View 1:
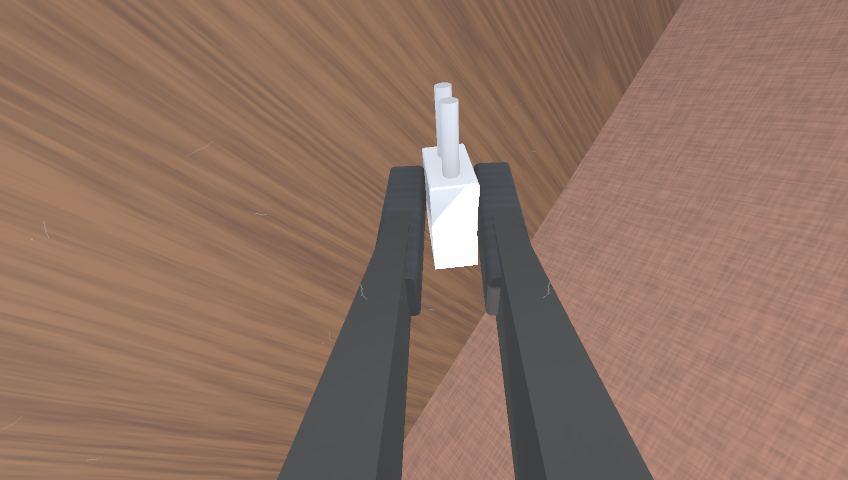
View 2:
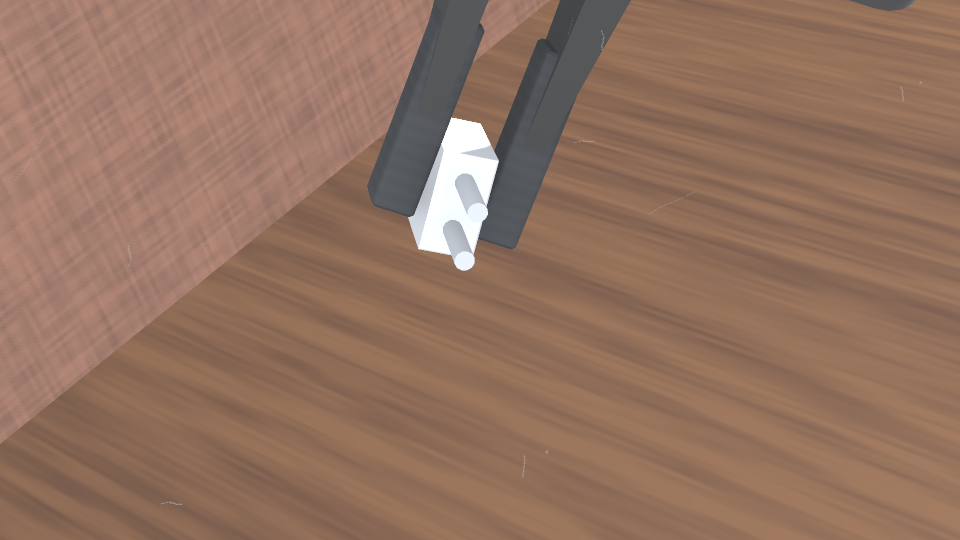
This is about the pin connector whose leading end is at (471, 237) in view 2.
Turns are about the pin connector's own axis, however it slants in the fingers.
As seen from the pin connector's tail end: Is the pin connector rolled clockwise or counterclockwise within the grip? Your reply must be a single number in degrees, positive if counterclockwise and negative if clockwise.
-7
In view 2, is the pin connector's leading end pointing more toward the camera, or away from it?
Toward
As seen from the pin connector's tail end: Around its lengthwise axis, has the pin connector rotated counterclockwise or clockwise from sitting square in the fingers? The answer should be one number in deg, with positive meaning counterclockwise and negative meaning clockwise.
-7
